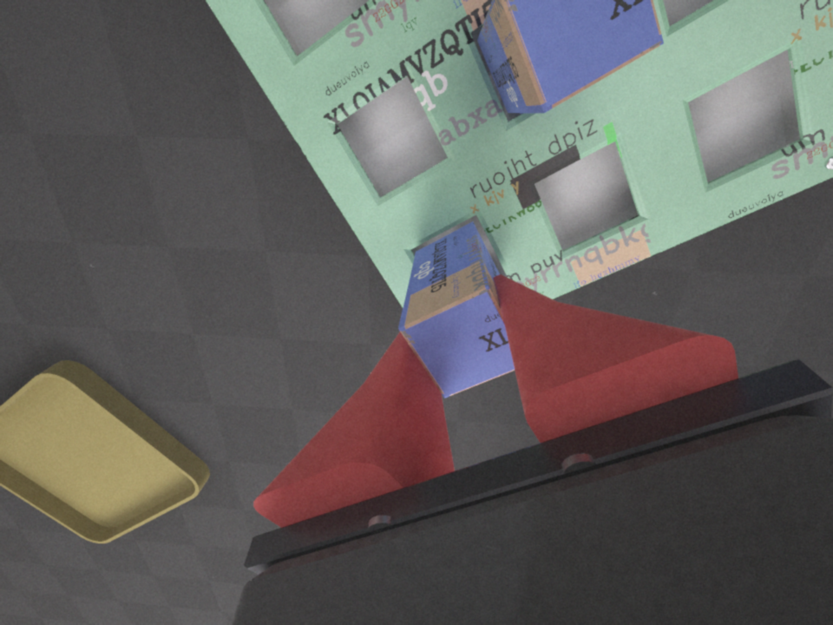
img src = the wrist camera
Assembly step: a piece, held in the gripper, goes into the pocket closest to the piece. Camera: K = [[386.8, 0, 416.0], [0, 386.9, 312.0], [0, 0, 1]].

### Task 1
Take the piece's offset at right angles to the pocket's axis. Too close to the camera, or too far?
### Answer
Too close.
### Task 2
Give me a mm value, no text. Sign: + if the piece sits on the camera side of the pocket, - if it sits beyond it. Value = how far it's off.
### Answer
0.9
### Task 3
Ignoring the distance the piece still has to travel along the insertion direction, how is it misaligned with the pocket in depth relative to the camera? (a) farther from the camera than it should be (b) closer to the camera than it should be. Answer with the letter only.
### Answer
b
